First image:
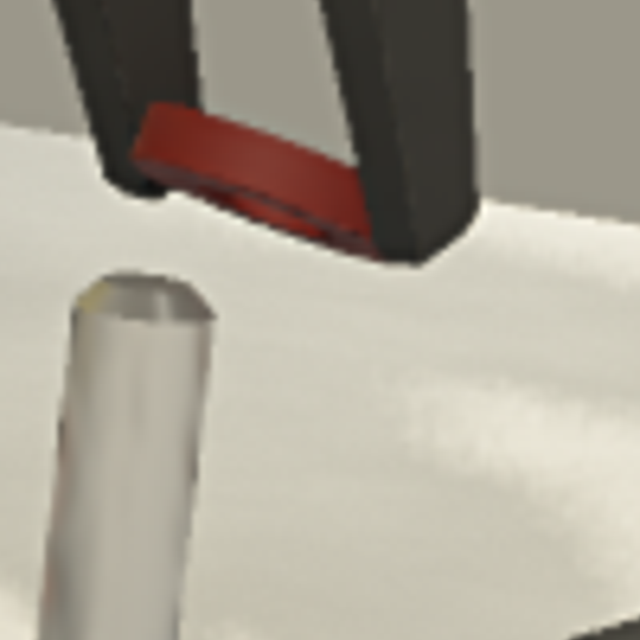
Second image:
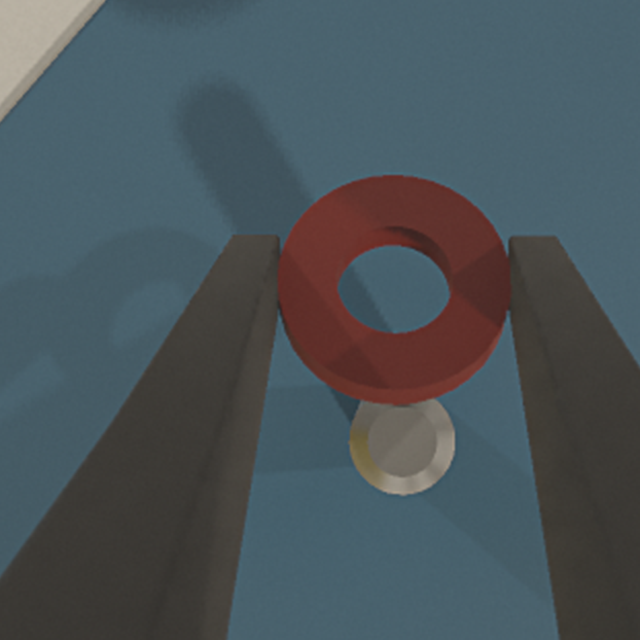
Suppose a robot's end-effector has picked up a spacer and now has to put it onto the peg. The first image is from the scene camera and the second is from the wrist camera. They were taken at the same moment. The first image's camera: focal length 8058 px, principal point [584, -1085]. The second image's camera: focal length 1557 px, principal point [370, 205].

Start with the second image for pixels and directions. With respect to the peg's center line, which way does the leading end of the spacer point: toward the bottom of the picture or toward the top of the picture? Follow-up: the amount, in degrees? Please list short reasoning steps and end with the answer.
Leading end at [393, 297]
10 mm back along its center line: [396, 257]
If it were straight, that would be at [394, 293]
The difference has a component of 36.5 px toward the top of the picture
At about 10.17 px/mm, that's 36.5 / 10.17 = 3.6 mm
Its back end leans asin(3.6 / 10) = 21° that way, so its leading end points toward the bottom of the picture
Answer: down, 21°
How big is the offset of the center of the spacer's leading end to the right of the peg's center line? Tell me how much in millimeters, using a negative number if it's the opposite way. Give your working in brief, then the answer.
Leading end at [393, 297], peg at [402, 441]
Gap along the axis ≈ 4.3 mm
Pushed straight on, it lands at [392, 298]
Its miss has a component of 9.4 px to the left
Scale that way ≈ 9.37 px/mm
Offset = 9.4 / 9.37 = 1.0 mm
Answer: -1.0
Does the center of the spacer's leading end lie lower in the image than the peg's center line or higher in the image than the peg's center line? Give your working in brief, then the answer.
Leading end at [393, 297], peg at [402, 441]
Gap along the axis ≈ 4.3 mm
Pushed straight on, it lands at [392, 298]
Its miss has a component of 143.4 px toward the top of the picture
Scale that way ≈ 9.42 px/mm
Offset = 143.4 / 9.42 = 15.2 mm
Answer: higher
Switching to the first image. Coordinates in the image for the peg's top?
[147, 282]
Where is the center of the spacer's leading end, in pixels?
[266, 213]
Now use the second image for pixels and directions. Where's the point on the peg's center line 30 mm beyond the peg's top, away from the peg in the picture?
[407, 462]
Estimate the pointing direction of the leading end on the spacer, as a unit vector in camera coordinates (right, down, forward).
[-0.02, 0.44, 0.90]
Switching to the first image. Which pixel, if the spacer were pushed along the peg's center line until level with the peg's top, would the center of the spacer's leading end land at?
[260, 266]
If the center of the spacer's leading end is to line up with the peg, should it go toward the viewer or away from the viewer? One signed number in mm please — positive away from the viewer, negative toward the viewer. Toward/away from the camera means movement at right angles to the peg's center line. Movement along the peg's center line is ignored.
-12.5
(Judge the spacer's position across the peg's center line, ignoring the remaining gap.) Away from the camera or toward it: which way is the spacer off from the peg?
away
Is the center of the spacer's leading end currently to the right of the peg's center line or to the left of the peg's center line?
right
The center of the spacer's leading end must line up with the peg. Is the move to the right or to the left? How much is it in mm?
left, 8.8 mm
